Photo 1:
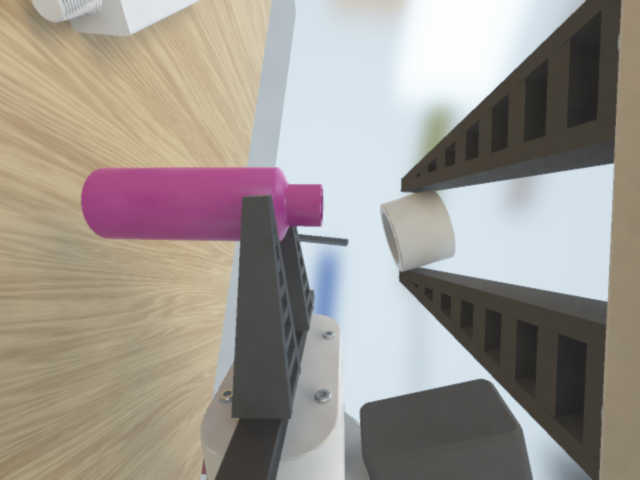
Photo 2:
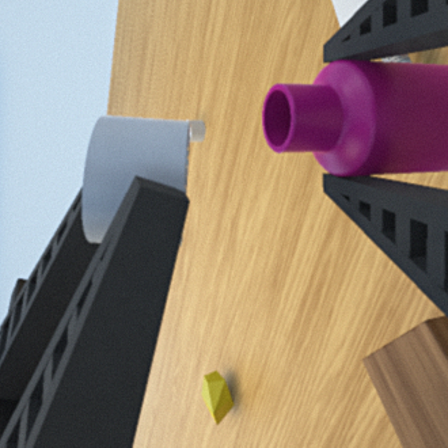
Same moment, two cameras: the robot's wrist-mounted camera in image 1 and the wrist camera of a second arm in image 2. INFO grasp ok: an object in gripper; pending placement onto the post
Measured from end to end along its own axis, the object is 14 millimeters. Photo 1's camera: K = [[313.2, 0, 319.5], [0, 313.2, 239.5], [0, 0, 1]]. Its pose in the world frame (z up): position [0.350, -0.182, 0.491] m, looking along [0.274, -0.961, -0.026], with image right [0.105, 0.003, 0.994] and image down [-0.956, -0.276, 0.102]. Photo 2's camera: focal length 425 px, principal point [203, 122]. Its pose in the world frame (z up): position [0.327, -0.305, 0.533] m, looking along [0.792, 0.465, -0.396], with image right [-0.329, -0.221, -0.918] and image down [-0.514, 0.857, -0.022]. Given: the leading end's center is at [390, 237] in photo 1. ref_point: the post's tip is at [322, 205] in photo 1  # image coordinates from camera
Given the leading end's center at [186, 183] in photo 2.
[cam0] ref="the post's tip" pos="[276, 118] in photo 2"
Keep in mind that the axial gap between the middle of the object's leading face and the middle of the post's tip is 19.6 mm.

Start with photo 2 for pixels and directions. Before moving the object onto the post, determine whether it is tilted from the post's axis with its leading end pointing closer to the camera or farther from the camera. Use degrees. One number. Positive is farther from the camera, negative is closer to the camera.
-17
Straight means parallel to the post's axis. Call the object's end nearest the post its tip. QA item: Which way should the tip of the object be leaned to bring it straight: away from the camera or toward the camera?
The tip should be leaned 17° away from the camera.
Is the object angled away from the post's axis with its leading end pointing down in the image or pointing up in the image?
Down
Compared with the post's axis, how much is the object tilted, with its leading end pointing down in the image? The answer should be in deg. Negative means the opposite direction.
5
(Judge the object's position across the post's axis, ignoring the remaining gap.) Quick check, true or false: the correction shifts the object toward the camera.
False
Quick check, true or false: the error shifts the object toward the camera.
True
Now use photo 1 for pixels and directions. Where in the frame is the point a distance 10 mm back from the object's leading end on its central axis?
[425, 227]
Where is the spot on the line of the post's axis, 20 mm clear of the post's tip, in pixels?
[388, 206]
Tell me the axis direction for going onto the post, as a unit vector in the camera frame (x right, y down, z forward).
[-1.00, -0.02, 0.07]
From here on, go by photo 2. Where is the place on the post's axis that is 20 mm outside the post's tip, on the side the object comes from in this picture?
[173, 118]
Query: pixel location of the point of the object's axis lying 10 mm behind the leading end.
[123, 179]
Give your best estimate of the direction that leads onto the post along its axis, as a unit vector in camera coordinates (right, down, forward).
[0.95, 0.00, 0.31]
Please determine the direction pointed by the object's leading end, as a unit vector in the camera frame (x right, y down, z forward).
[1.00, 0.07, 0.02]
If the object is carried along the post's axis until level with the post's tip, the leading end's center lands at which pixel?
[296, 177]
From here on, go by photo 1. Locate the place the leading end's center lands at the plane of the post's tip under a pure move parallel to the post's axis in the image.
[319, 236]
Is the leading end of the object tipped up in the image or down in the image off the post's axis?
Down
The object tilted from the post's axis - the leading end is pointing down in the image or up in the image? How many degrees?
Down, 17°
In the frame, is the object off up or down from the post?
down
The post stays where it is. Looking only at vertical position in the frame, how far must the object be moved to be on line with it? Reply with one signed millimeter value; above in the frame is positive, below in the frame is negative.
+9 mm
